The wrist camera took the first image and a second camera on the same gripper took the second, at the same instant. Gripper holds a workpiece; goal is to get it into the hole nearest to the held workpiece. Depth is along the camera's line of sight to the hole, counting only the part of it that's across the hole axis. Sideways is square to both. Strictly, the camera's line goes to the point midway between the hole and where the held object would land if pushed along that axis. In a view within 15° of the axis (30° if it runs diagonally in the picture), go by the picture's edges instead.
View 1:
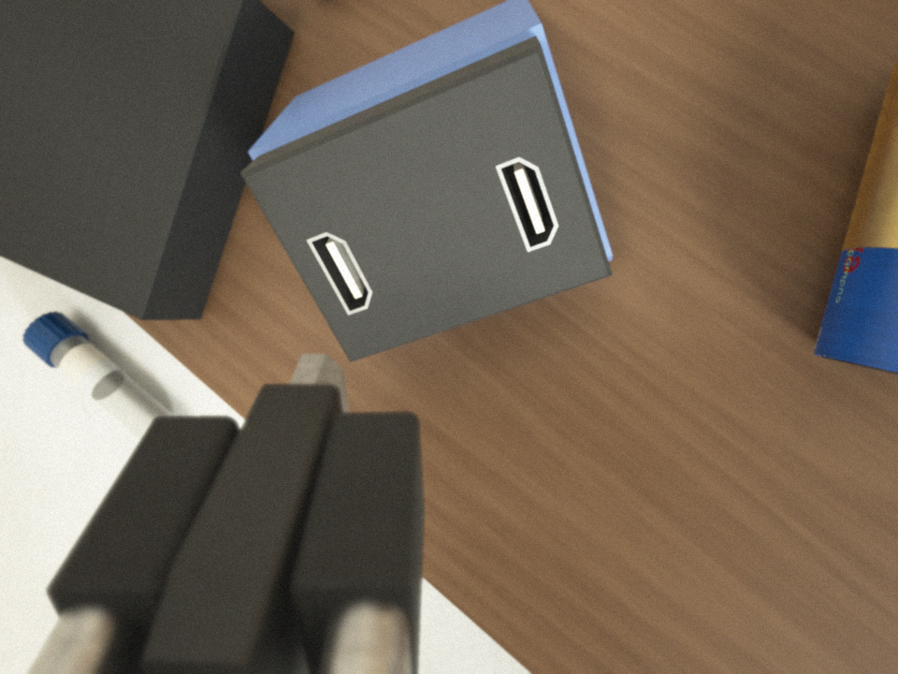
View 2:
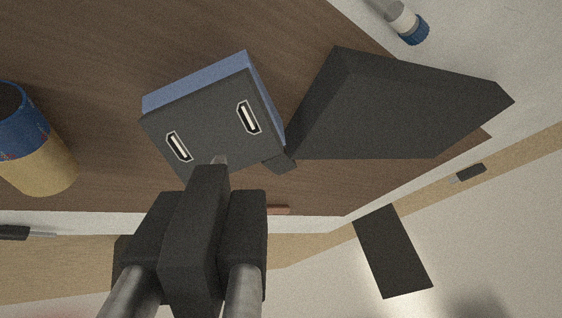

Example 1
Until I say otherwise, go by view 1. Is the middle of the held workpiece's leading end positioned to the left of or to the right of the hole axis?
right
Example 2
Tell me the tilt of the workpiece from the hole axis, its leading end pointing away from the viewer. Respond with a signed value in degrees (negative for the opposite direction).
0
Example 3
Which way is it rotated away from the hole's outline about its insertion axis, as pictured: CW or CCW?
CW
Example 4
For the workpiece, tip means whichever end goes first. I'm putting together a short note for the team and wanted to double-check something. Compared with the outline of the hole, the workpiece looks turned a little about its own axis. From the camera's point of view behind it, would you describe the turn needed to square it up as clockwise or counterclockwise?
Counterclockwise
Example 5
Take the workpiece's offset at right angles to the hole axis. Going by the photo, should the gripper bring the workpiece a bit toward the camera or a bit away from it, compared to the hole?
A bit away from the camera, 4.7 mm.
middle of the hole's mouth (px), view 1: (343,272)
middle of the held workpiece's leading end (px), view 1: (329,402)
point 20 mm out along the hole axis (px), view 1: (318,332)
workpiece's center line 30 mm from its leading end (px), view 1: (253,631)
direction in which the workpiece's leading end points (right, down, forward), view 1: [0.05, -0.52, 0.85]
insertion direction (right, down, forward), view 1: [0.05, -0.52, 0.85]
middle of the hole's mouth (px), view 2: (248,118)
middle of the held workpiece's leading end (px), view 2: (221,175)
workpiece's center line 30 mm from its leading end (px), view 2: (199,261)
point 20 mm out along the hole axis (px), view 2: (245,138)
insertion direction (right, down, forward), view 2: [-0.05, -0.49, 0.87]
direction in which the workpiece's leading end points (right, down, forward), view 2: [-0.05, -0.49, 0.87]
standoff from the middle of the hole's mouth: 40.1 mm
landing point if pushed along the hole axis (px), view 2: (234,124)
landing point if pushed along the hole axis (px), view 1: (377,260)
